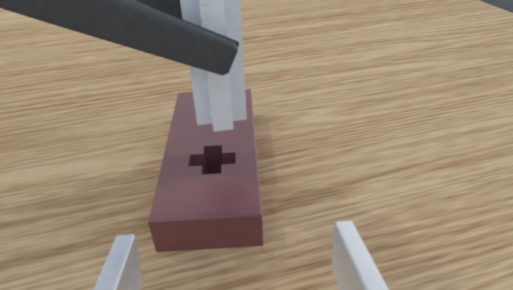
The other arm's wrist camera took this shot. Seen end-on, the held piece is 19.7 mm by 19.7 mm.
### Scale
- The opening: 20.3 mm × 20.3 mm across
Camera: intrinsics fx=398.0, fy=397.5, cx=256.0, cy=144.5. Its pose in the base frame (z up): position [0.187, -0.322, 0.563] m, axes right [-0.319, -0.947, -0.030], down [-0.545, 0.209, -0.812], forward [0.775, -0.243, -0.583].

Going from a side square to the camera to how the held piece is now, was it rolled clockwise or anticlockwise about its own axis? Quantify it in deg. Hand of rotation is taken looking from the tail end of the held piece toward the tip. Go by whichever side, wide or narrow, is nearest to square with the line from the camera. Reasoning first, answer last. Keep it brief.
Across its tip, its midline runs from [196, 119] to [245, 114]
Square to the camera, that would run from [196, 119] to [245, 115]
So it's rolled about 2° anticlockwise
Answer: anticlockwise, 2°
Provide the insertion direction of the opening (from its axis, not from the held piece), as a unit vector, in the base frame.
[0.00, 0.00, -1.00]
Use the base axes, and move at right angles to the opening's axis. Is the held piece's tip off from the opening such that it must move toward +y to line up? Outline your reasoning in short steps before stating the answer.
Move to the right ≈ -5.6 mm, along [-0.18, -0.98, 0.00]
Move away from the viewer ≈ 0.6 mm, along [0.98, -0.18, 0.00]
y: -5.6 × -0.98 + 0.6 × -0.18 = 5.4 mm
Answer: yes
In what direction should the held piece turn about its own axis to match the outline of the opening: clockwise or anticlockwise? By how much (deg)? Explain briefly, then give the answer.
Across its tip, its midline runs from [196, 119] to [245, 114]
Matched to the opening, that would run from [196, 118] to [245, 116]
So it's rolled about 6° anticlockwise
Answer: clockwise, 6°
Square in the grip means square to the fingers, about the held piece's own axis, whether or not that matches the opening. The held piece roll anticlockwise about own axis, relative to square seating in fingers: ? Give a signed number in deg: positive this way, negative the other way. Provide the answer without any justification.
9
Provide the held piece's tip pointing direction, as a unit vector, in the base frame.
[0.00, 0.00, -1.00]
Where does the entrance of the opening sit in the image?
[212, 159]
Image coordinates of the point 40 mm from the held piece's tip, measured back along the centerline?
[211, 18]
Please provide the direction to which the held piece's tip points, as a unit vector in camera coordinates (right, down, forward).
[0.03, 0.81, 0.58]
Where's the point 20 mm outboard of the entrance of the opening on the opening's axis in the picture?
[207, 120]
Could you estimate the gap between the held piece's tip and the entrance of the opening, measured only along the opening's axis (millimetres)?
21.1 mm
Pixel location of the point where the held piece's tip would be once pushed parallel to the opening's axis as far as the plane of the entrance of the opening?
[225, 158]
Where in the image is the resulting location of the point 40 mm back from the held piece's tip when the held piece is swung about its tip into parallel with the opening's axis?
[211, 18]
